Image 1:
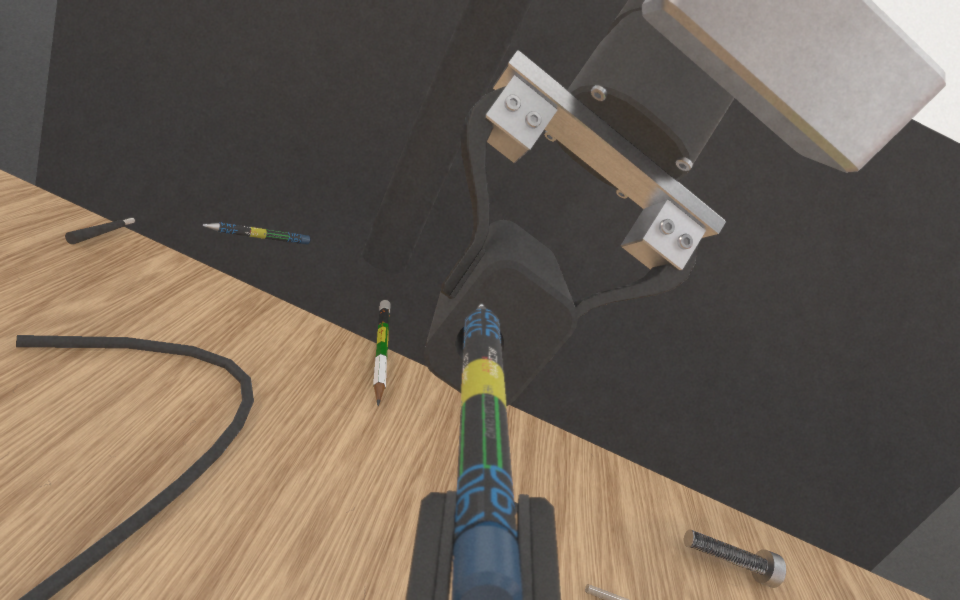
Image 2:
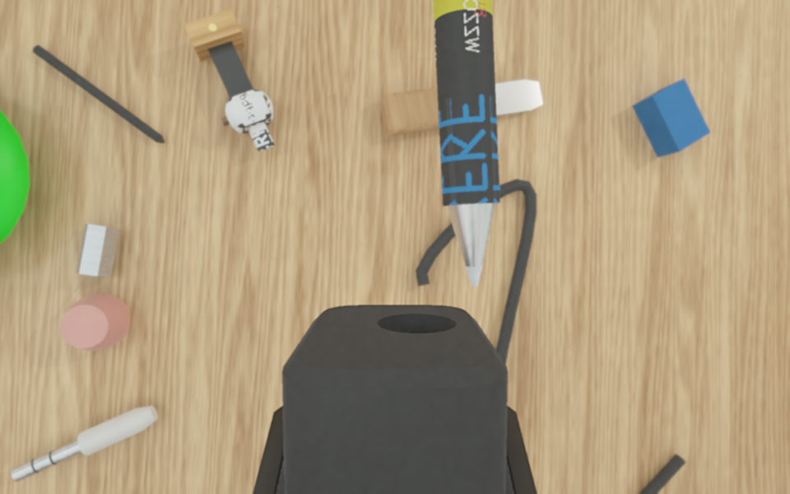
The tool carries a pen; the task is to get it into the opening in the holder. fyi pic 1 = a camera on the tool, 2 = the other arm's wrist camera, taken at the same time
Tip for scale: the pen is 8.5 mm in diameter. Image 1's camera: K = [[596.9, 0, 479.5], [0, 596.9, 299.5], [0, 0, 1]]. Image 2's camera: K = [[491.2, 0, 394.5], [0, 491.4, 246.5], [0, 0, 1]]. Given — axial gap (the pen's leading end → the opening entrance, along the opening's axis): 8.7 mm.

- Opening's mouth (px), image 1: x=479, y=344
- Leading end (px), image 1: x=481, y=305
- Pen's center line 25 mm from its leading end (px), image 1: x=482, y=347
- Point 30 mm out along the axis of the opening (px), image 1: x=477, y=392
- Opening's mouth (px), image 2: x=416, y=322
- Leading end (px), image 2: x=474, y=285
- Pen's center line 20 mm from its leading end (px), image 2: x=468, y=151
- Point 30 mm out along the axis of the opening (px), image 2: x=417, y=149
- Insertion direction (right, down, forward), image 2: [0.00, 1.00, 0.10]
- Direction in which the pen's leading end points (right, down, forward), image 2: [0.05, 1.00, 0.07]
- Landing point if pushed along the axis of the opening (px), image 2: x=473, y=342
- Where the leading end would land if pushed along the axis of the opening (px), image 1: x=482, y=295

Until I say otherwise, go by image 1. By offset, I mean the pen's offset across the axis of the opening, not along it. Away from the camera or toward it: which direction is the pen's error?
Toward the camera.

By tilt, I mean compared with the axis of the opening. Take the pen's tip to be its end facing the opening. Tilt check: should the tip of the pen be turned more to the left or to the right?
right

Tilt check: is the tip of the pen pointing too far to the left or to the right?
left

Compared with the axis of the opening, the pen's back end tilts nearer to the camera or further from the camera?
Further

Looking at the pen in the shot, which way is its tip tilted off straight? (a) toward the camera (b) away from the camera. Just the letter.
a
